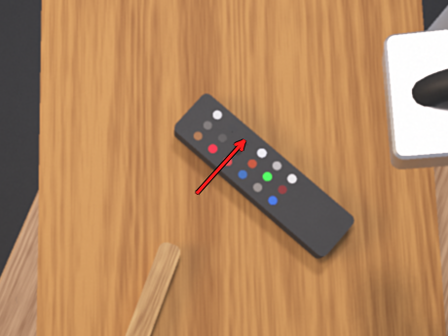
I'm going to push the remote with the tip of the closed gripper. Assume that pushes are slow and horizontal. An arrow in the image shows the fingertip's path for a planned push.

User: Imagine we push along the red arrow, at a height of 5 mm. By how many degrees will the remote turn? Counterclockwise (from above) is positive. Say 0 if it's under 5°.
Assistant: -30
